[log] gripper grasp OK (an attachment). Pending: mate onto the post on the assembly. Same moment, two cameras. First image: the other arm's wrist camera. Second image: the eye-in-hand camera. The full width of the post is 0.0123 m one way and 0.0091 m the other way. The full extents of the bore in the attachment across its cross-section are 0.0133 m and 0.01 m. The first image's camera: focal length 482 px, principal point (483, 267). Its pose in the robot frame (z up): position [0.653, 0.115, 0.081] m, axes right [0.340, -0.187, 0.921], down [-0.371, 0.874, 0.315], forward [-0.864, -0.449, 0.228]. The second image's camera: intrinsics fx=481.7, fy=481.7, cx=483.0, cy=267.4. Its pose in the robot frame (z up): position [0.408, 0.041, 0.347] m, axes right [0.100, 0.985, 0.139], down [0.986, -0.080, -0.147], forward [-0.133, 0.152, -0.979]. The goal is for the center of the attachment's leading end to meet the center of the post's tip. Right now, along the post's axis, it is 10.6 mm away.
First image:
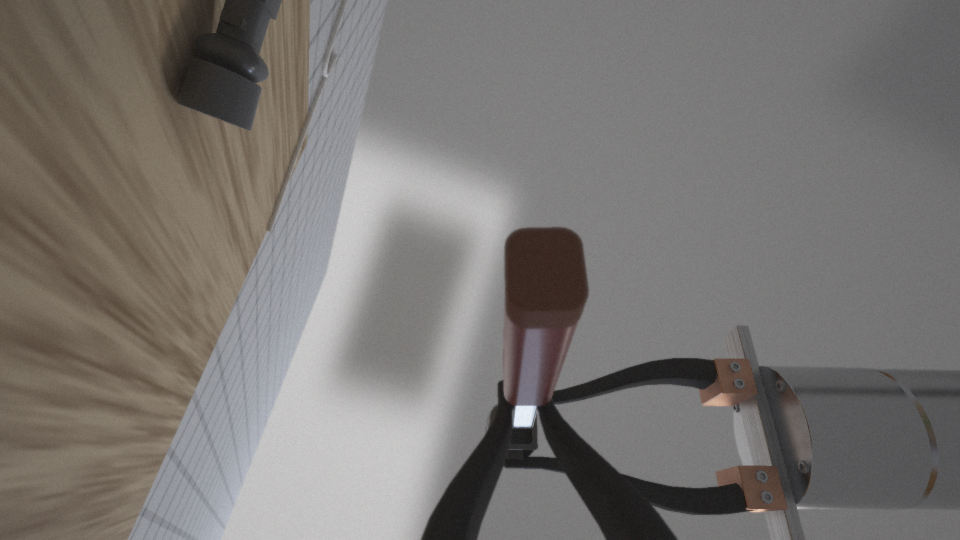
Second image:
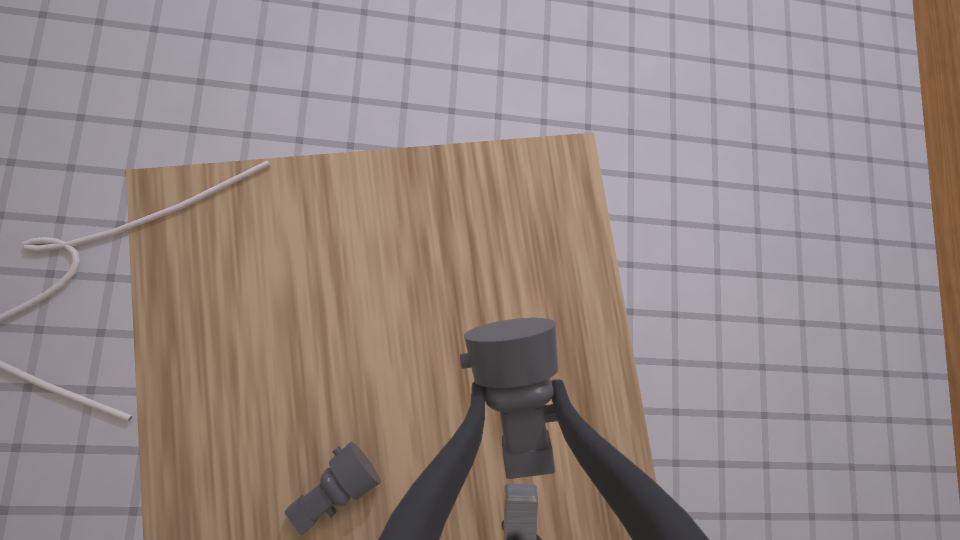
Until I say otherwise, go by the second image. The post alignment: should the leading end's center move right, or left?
Left
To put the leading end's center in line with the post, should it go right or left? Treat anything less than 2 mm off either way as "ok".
Left
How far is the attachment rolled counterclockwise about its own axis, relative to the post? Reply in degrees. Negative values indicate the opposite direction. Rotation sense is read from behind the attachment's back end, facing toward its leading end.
1
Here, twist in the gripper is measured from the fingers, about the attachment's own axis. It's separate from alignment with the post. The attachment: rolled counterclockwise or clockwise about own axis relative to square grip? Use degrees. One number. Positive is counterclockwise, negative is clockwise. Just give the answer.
-1
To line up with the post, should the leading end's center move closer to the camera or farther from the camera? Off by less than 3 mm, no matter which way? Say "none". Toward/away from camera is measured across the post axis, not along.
none
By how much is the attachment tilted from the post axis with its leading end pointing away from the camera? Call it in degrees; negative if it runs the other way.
-3
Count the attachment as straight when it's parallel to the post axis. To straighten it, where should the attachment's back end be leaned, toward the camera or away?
It should be leaned toward the camera.
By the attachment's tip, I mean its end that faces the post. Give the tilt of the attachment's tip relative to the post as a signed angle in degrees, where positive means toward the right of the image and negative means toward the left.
+10°
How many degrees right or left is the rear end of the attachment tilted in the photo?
10° left.
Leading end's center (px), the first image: (520, 426)
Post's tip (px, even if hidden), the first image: (521, 413)
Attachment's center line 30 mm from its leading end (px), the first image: (512, 430)
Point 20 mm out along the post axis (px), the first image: (519, 425)
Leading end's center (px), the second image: (529, 465)
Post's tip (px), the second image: (521, 489)
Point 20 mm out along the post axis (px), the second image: (522, 442)
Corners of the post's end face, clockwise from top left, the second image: (507, 483), (533, 484), (534, 496), (508, 495)
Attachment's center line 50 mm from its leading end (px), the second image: (510, 337)
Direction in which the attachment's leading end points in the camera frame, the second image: [0.15, 0.98, 0.16]
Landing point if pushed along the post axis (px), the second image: (528, 489)
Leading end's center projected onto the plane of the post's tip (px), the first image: (521, 421)
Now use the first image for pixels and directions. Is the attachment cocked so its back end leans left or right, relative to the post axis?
Left
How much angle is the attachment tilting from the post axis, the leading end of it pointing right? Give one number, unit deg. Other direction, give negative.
4
